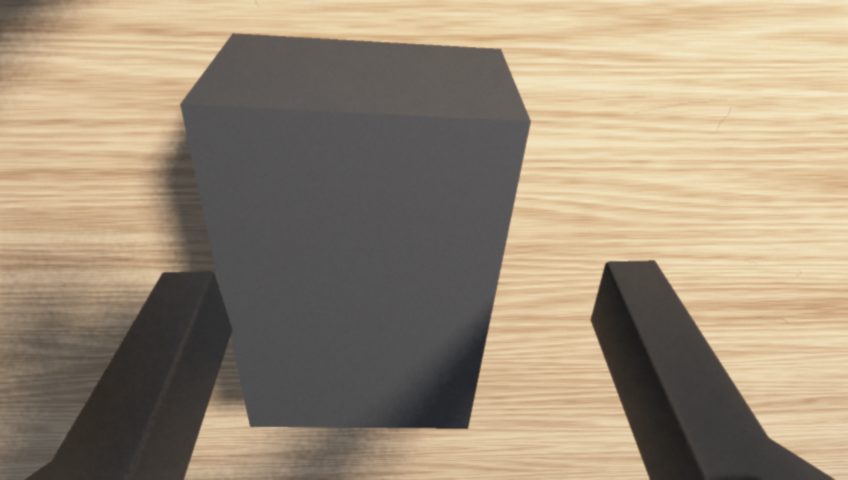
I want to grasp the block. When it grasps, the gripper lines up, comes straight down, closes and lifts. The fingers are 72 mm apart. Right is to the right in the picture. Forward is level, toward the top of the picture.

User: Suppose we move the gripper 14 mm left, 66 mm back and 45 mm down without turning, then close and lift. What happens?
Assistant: It's held firmly, and lifts cleanly.
